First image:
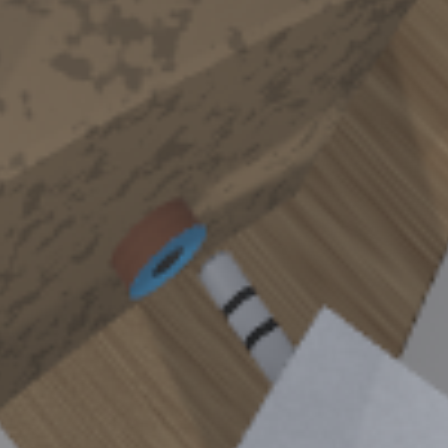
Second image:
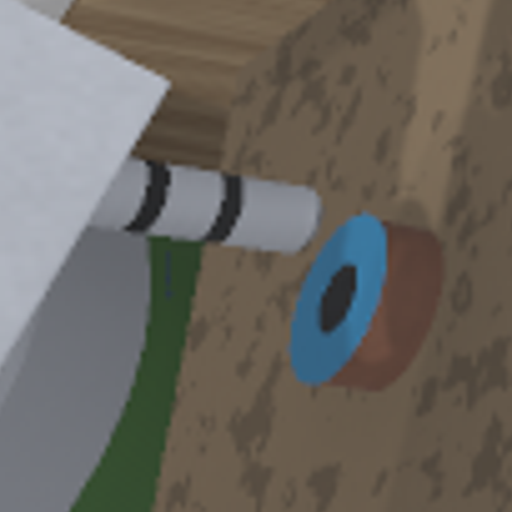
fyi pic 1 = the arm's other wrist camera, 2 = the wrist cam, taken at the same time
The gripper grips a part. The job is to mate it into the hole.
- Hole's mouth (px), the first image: x=167, y=261
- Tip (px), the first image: x=211, y=260
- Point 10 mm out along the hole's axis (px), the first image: x=234, y=352
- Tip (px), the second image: x=310, y=222
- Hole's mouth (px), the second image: x=338, y=298
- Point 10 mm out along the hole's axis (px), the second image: x=132, y=260
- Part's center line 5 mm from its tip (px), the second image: x=209, y=206
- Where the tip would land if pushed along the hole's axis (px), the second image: x=350, y=230
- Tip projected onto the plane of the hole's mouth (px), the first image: x=198, y=242
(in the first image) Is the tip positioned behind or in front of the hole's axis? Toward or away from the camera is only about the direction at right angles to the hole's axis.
Behind
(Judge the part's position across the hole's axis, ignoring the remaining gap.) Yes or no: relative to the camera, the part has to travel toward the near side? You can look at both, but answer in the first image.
Yes
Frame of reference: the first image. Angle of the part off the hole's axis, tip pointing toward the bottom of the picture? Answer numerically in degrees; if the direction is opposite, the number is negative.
-2.8
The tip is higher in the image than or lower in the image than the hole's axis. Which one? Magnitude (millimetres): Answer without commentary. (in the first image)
Higher, 3.2 mm
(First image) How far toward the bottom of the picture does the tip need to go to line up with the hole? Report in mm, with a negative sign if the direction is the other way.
3.2
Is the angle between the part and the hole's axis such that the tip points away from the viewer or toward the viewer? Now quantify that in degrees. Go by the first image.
Away, 2.1 deg
